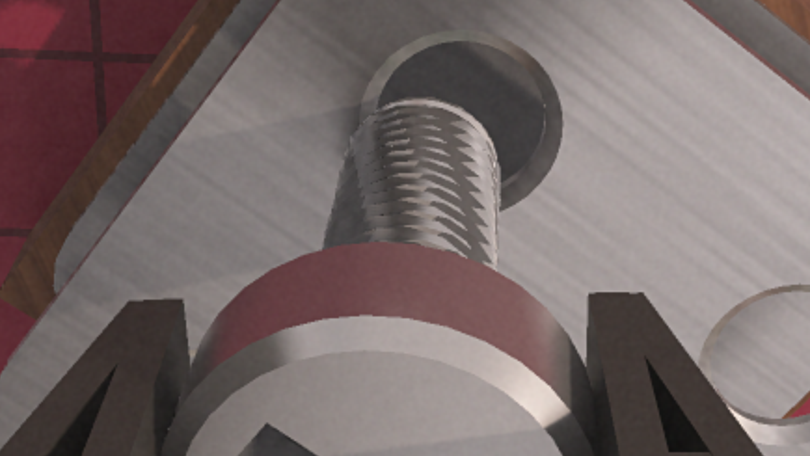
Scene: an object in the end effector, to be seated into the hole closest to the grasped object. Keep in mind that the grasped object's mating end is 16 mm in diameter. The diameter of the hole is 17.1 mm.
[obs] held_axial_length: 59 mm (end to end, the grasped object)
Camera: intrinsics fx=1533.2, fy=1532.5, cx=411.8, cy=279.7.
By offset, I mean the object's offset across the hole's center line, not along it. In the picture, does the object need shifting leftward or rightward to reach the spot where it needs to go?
It needs shifting rightward.
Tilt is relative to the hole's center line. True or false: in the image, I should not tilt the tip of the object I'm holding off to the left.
False
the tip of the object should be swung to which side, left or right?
left
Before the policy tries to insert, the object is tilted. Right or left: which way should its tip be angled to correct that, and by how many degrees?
Left, 2.4 degrees
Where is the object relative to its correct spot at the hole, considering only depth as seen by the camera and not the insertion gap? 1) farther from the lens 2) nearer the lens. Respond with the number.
1
